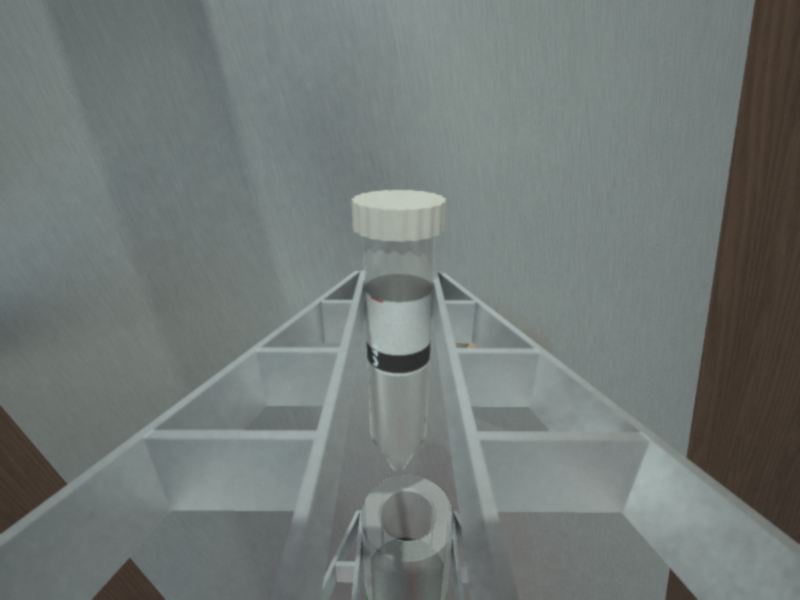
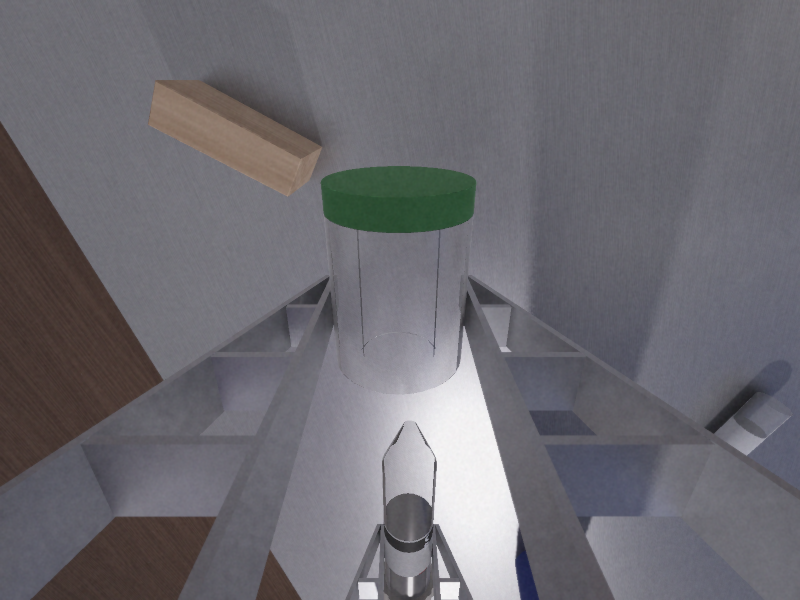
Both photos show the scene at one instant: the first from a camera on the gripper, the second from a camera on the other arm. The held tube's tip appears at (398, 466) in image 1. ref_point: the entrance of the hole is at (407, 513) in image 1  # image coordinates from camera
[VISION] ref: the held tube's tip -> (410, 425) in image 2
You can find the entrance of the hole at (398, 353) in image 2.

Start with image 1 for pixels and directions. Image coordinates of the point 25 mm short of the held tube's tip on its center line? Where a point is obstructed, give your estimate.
(398, 412)
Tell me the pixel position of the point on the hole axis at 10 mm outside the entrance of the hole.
(407, 495)
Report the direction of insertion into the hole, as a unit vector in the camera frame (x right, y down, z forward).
[0.00, 0.90, 0.44]
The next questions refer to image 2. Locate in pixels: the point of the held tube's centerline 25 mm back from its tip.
(409, 477)
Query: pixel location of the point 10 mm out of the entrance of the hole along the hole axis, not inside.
(398, 380)
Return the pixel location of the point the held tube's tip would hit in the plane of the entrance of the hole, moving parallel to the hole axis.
(411, 356)
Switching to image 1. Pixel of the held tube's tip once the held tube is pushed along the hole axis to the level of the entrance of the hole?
(398, 516)
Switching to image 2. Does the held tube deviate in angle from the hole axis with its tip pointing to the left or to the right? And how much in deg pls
0 degrees
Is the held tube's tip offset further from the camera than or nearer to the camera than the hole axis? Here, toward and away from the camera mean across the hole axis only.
Nearer
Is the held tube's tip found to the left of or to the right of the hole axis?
Right
